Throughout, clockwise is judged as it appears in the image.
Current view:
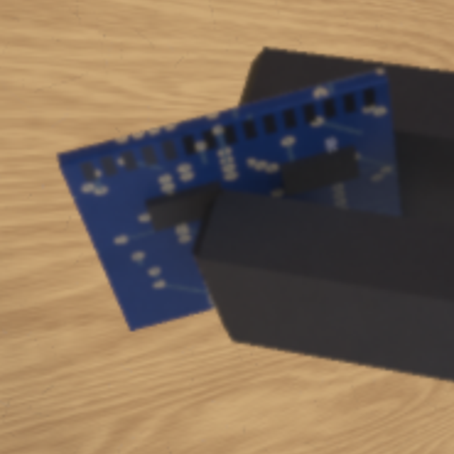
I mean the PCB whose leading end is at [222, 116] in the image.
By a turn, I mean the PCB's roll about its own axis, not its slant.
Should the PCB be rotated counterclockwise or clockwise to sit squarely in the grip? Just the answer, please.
Clockwise

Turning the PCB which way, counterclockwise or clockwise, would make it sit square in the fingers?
Clockwise
